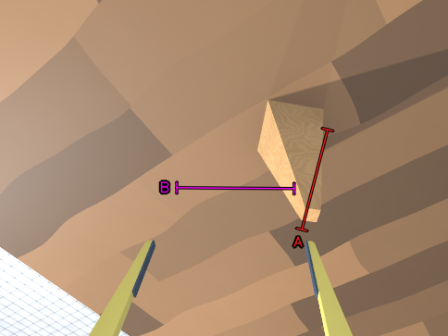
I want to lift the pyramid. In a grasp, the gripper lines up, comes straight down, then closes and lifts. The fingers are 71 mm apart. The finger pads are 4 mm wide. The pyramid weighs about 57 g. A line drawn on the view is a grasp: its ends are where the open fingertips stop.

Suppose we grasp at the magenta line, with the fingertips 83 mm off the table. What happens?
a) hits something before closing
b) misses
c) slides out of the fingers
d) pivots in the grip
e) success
a
